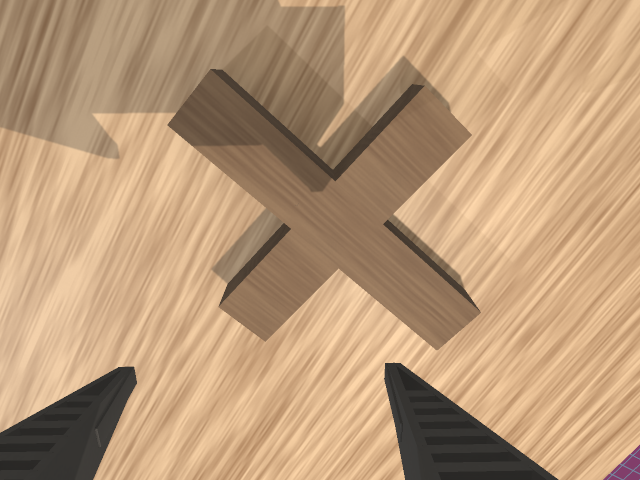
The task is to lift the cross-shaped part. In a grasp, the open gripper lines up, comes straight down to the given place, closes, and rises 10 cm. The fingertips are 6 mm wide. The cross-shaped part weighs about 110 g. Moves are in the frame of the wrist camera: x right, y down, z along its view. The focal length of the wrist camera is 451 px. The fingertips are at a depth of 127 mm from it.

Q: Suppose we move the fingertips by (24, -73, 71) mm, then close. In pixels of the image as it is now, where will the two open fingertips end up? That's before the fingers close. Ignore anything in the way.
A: (256, 160) and (415, 158)

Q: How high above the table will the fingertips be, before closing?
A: 13 mm

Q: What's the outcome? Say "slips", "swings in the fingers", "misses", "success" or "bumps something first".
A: bumps something first
